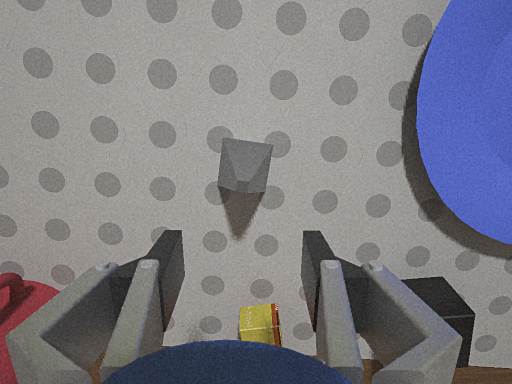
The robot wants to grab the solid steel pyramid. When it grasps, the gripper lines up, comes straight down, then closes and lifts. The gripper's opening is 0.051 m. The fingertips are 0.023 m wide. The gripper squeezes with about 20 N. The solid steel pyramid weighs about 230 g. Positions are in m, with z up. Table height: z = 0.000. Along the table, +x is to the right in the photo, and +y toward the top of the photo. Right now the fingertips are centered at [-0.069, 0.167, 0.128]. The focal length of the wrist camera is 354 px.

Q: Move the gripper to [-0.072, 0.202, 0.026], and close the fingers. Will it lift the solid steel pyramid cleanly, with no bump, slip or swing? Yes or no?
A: No

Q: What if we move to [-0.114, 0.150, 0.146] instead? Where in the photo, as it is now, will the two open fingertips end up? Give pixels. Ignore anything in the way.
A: [66, 313] and [193, 314]

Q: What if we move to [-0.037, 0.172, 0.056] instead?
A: [257, 186] and [339, 187]

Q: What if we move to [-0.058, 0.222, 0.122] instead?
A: [204, 123] and [333, 124]

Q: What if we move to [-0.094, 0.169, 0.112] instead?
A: [136, 233] and [245, 233]

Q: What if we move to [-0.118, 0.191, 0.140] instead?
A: [43, 214] and [179, 214]

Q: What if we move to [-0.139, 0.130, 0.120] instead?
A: [49, 312] and [154, 312]

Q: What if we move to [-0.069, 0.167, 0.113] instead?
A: [189, 236] and [297, 237]

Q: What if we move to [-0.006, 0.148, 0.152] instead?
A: [339, 327] and [471, 327]
